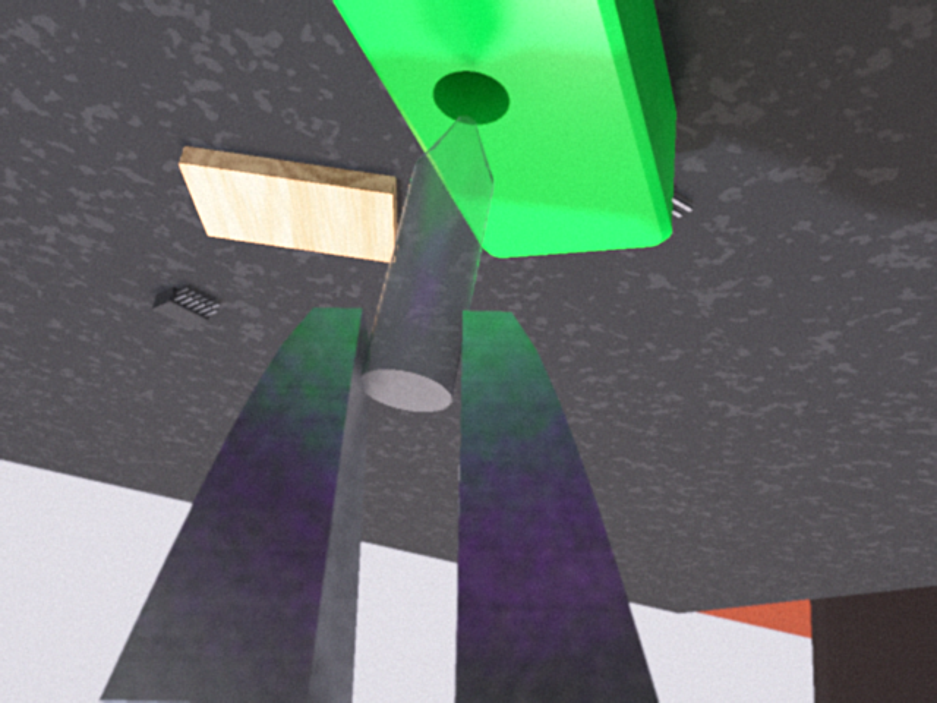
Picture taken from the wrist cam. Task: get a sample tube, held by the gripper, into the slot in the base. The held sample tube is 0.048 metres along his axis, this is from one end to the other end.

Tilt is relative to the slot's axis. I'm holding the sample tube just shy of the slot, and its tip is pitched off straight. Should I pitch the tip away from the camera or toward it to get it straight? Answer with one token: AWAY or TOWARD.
TOWARD
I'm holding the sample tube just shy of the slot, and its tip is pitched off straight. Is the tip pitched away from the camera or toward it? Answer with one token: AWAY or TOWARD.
AWAY
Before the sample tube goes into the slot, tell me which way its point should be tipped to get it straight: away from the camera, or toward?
Toward
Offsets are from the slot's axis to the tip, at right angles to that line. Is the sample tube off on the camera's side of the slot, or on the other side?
the camera's side
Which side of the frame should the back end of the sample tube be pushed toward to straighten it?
Right
